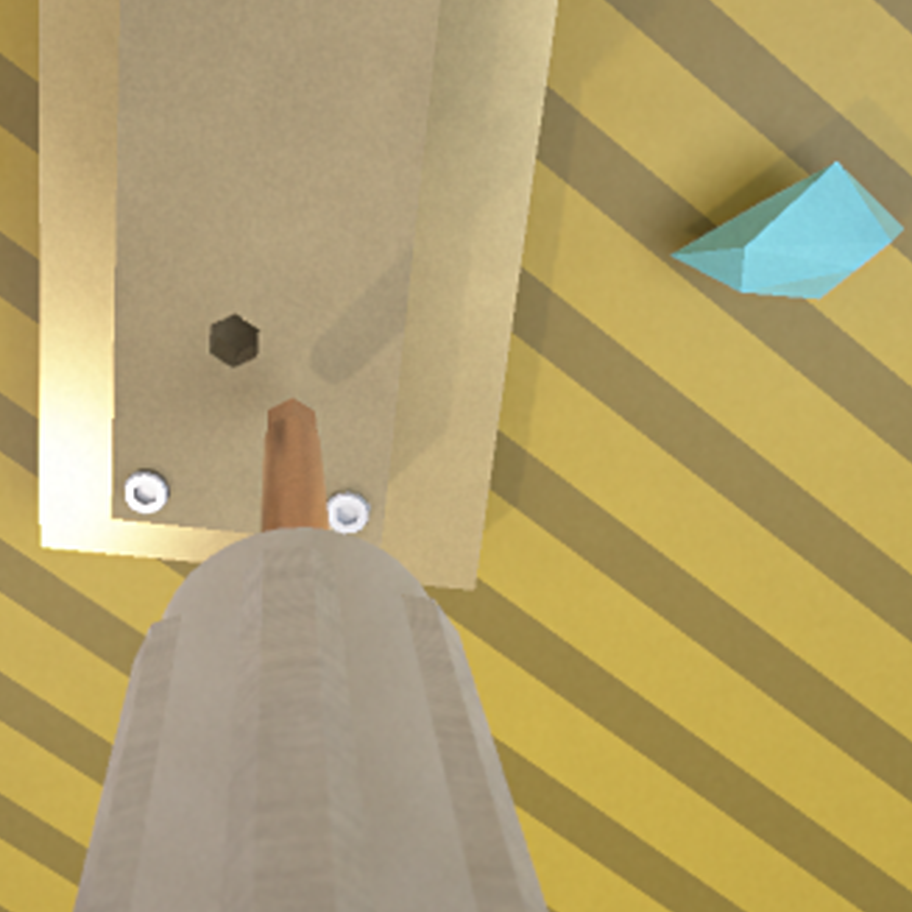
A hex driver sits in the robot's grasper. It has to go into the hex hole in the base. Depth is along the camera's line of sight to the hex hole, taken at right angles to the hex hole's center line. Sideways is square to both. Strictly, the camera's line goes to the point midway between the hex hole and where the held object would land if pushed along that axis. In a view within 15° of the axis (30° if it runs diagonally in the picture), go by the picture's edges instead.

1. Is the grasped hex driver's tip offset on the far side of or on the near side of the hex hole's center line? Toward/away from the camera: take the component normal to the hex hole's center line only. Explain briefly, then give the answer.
Tip at (291, 422), hex hole at (233, 341)
Gap along the axis ≈ 10.9 mm
Pushed straight in, it lands at (298, 397)
Its miss has a component of 28.5 px to the far side
Scale that way ≈ 6.72 px/mm
Offset = 28.5 / 6.72 = 4.2 mm
Answer: far side
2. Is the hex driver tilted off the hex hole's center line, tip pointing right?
no
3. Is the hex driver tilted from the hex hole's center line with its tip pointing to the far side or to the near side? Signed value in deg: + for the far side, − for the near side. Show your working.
If it were straight, the hex driver would be seen about 20° from end-on
It's seen about 16° from end-on
Its rear end leans 20 - 16 = 4° to the near side, so its tip points to the far side
Answer: 4
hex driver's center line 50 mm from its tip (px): (296, 568)
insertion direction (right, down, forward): [0.05, -0.36, 0.93]
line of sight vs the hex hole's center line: 17 degrees
